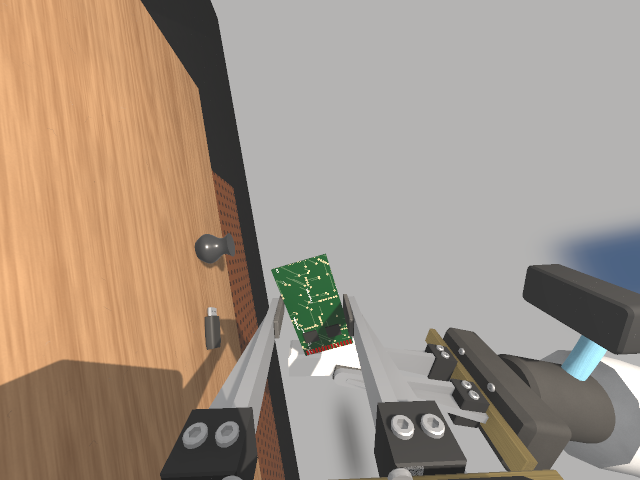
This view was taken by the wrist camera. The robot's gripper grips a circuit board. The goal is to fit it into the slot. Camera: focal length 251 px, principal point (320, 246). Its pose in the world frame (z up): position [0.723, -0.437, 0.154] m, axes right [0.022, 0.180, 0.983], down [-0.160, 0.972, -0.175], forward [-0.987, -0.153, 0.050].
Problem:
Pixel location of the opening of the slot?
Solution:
(333, 349)
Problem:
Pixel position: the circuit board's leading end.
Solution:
(329, 349)
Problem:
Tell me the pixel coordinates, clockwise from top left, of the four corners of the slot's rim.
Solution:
(309, 348), (356, 347), (357, 349), (309, 350)
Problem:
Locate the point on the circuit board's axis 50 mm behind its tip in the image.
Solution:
(305, 282)
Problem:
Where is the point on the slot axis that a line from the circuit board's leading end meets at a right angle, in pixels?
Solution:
(333, 342)
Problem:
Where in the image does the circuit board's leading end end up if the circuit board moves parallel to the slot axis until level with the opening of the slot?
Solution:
(329, 356)
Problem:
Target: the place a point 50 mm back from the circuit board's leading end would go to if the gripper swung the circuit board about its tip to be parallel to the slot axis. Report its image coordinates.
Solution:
(329, 275)
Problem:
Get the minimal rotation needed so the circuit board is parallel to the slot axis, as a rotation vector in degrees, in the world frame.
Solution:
[-14, -7, -3]
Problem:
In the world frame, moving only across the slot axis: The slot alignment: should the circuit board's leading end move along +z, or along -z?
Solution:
+z
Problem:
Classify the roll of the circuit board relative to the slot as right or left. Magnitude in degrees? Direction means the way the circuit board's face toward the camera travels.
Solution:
Right, 1°
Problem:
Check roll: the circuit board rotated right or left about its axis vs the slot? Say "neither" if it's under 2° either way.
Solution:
neither
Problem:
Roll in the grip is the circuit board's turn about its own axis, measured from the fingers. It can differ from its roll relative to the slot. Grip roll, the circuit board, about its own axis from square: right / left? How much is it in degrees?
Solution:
Right, 1°
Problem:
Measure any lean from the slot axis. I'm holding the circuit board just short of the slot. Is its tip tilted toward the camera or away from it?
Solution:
Away from the camera.
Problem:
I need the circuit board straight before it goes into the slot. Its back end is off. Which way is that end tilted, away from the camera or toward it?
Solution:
Toward the camera.
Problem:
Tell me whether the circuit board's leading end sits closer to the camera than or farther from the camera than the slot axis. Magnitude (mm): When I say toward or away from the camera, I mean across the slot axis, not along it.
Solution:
Closer, 7 mm
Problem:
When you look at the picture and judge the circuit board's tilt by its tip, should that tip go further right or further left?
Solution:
The tip should go further left.
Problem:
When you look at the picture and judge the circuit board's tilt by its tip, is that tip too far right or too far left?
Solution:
The tip is too far right.
